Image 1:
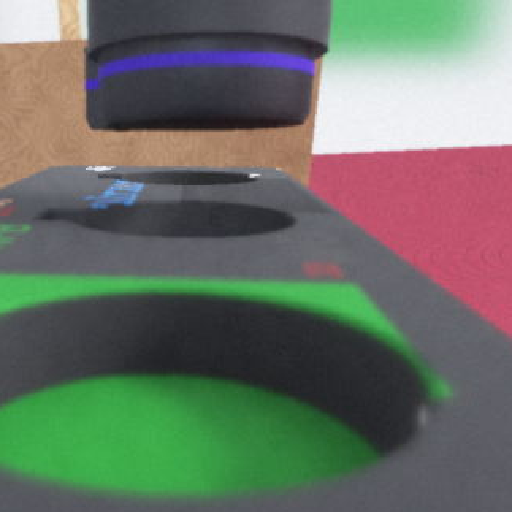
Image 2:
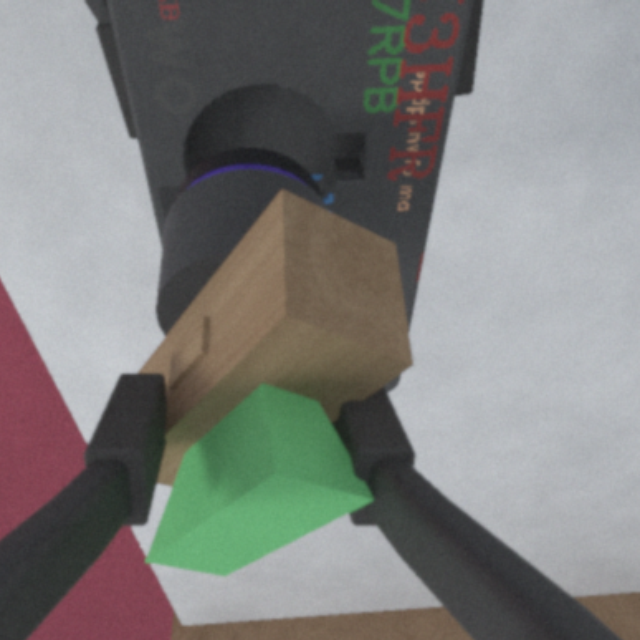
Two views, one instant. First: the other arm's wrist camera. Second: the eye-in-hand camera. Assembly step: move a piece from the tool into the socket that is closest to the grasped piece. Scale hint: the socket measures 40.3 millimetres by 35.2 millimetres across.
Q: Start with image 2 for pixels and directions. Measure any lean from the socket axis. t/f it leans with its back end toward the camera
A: false
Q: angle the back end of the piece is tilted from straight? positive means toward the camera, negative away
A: -5.0°
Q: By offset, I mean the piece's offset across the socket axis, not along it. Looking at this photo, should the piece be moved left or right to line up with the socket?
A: It should be moved right.
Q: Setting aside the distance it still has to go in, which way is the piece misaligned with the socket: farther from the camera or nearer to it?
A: Farther
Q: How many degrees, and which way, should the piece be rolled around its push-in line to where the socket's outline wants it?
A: 34.3° counterclockwise.
